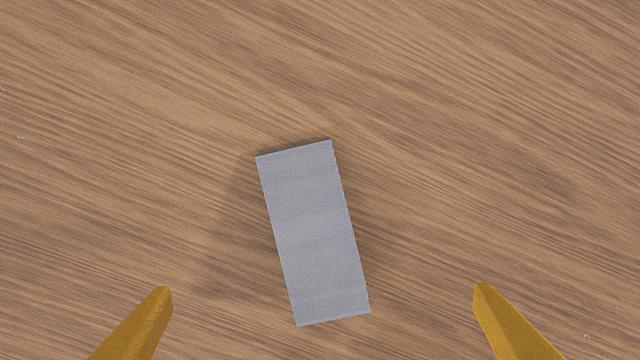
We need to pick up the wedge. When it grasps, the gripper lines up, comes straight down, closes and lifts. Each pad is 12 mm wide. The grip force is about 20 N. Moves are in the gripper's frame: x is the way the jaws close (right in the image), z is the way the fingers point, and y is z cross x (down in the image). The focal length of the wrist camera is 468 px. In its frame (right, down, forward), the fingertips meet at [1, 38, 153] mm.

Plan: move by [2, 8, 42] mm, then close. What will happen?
It's held firmly, and lifts cleanly.
